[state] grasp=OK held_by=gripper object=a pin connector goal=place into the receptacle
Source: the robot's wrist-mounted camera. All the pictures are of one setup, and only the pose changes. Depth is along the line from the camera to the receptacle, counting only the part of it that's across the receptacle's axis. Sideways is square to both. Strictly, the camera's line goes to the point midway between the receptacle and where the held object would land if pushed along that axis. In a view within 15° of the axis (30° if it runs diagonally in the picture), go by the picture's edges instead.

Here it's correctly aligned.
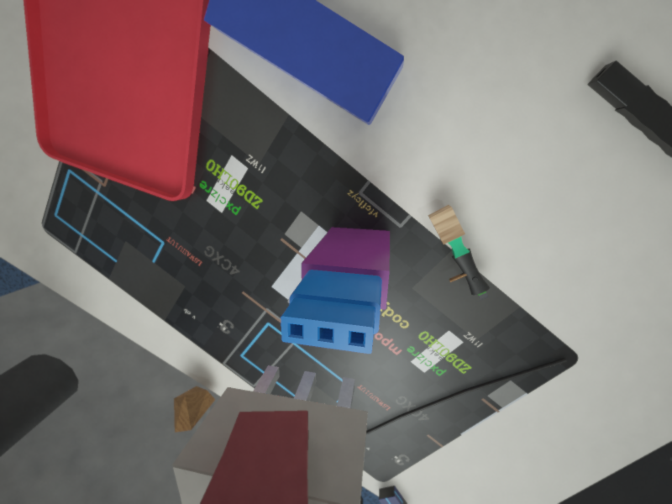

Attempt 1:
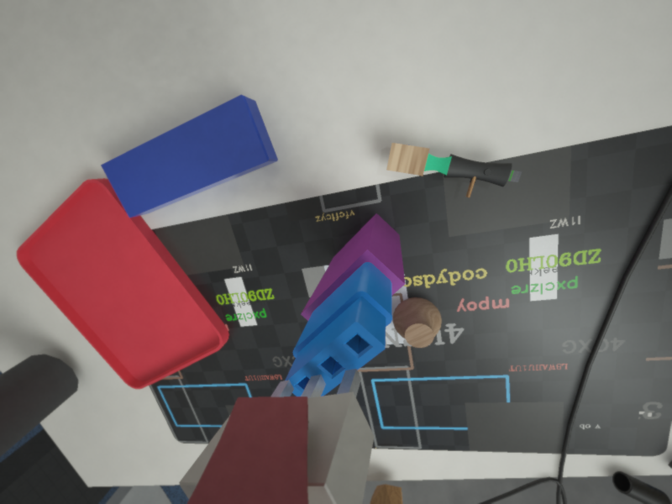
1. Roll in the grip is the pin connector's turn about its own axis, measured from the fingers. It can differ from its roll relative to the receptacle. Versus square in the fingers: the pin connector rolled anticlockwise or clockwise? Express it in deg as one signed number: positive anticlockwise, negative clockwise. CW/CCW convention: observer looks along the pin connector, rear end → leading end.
26
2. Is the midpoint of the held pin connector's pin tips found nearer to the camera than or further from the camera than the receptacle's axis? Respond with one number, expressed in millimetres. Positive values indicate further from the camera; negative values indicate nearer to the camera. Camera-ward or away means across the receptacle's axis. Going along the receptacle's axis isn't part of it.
4.9
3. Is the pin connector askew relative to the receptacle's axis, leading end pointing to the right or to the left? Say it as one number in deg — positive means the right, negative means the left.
6
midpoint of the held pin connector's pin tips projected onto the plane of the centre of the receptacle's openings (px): (319, 376)
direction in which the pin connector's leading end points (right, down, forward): [0.29, -0.30, 0.91]

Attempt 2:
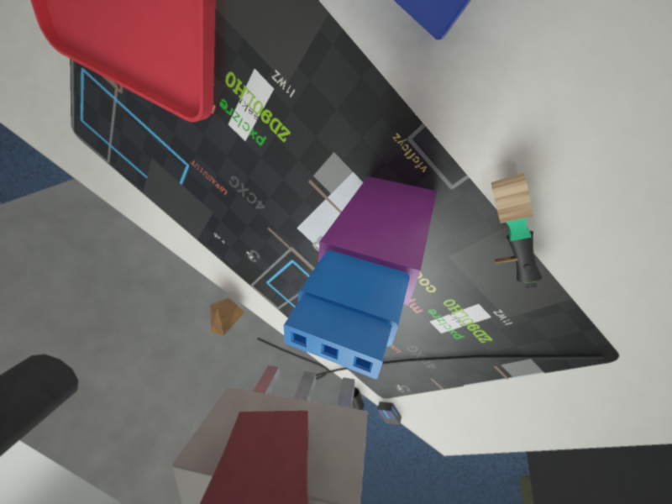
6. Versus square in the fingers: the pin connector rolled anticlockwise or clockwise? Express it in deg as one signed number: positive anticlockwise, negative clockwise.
0
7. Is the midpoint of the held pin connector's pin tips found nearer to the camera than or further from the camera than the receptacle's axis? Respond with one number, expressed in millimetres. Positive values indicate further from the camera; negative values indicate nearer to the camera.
-2.6
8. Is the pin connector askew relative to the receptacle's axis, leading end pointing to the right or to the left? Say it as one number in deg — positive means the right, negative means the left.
-4
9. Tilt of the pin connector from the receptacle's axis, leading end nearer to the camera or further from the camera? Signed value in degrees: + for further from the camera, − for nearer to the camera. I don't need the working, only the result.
20
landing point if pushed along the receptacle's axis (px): (325, 344)
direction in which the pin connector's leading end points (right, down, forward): [0.18, -0.32, 0.93]

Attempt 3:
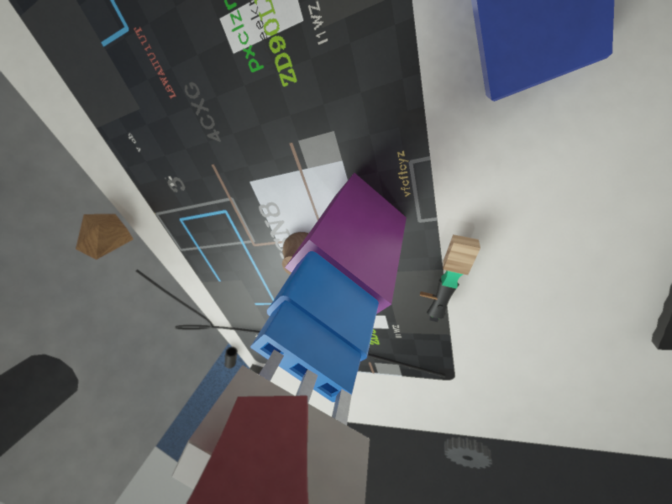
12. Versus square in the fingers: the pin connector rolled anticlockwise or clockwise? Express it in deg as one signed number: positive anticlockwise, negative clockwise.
-27
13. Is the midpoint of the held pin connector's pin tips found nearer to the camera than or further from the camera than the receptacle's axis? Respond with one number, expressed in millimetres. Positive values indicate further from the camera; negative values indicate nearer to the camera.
-5.6
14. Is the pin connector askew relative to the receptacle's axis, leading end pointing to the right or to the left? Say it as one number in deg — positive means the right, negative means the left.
0
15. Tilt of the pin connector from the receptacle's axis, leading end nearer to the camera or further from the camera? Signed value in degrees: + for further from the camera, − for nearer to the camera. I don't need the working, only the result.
18
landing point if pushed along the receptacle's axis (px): (313, 366)
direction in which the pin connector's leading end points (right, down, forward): [0.18, -0.32, 0.93]

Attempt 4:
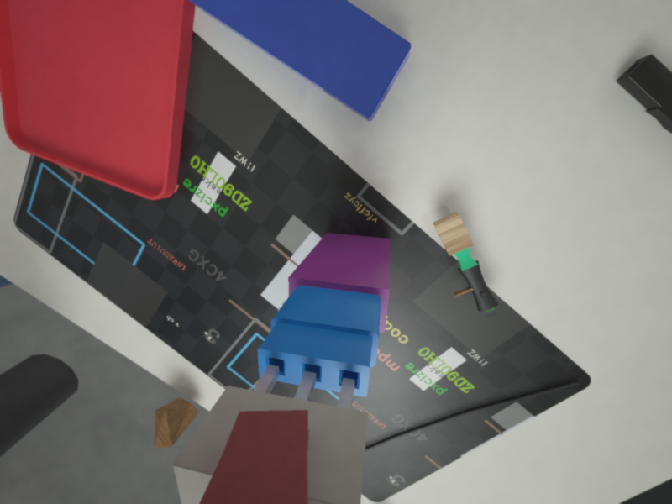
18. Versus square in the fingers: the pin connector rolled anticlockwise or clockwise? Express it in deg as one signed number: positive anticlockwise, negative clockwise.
-1
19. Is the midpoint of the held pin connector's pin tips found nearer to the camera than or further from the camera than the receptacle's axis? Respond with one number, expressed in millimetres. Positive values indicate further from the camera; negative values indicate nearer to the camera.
0.0
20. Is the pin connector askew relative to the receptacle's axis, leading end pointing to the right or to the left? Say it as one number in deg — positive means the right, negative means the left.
0
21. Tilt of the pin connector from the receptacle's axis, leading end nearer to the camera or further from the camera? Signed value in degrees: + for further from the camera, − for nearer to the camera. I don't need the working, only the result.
0
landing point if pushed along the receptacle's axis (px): (311, 372)
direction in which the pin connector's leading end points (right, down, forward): [0.18, -0.32, 0.93]

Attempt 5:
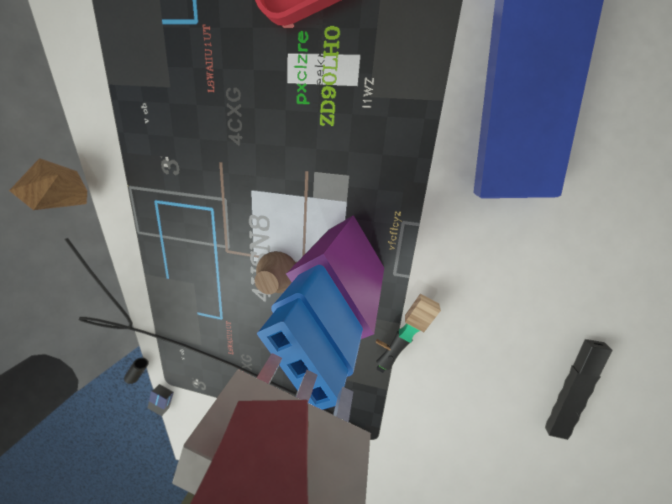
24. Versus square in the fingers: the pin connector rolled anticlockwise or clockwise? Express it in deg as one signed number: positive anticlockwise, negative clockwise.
-21
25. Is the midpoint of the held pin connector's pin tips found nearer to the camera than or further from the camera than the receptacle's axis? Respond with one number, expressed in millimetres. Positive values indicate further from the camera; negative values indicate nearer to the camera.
-5.1
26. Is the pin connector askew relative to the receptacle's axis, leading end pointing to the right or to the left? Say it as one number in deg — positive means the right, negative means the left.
-2
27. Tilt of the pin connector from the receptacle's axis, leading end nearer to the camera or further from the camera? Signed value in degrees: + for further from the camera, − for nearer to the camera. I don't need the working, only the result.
2
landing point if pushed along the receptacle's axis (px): (315, 363)
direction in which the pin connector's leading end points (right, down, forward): [0.18, -0.32, 0.93]

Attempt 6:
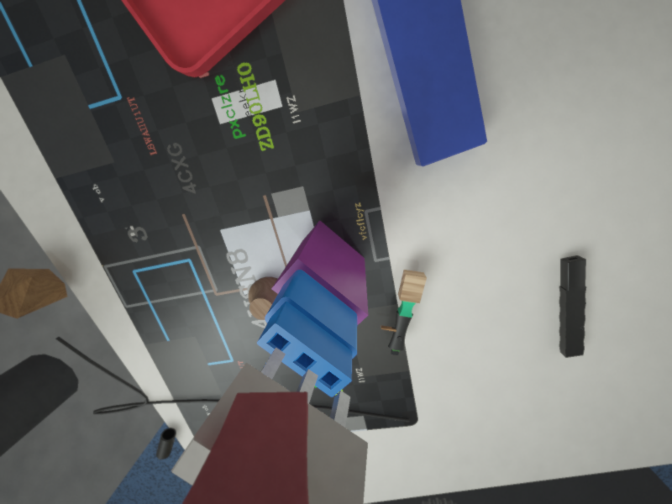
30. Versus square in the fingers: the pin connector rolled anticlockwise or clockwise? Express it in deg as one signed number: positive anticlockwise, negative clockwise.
-32
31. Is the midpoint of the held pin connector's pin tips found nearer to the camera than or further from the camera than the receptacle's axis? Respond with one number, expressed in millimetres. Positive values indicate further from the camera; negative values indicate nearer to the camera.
-7.3
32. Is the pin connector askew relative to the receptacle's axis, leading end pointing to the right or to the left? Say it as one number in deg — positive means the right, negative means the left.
6
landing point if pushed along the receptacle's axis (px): (316, 347)
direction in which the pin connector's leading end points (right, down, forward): [0.18, -0.32, 0.93]

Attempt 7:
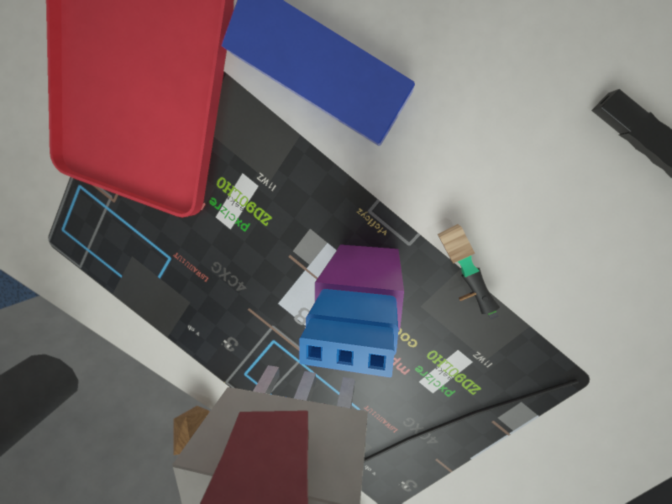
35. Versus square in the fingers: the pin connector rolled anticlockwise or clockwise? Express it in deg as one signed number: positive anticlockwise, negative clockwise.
0
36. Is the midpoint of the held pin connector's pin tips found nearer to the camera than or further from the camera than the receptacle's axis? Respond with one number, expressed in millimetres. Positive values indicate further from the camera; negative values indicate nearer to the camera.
-4.0
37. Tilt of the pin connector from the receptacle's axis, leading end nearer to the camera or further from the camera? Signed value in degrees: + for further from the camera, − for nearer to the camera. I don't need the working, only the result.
-3
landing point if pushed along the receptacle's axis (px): (324, 340)
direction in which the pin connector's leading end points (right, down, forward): [0.18, -0.32, 0.93]
